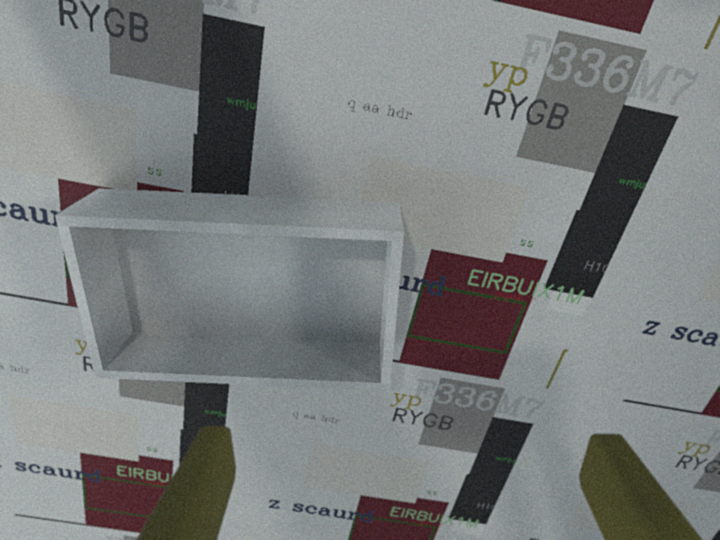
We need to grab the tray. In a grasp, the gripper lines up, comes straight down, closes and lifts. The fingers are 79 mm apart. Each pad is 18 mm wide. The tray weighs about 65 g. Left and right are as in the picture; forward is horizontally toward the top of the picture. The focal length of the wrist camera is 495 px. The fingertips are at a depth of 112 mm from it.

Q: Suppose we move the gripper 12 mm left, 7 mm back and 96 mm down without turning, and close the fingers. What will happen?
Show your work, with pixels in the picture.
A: Open fingertips: [263, 278] and [458, 281]
Their height above the table: 20 mm
Way in: clear.
The fingers overlap it by 12 mm from their tips.
Width at the pads: 3 mm
Once gripped, the pads press on it head-on.
Weight: about 65 g
Center of mass: [248, 285], 62 mm horizontally from the middle of where it's gripped
The pads can hold that.
Answer: It's held firmly, and lifts cleanly.

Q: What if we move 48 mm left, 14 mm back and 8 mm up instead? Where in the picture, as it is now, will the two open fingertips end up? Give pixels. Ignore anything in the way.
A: [19, 521] and [368, 528]

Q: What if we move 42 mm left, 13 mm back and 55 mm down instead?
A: [155, 350] and [388, 354]
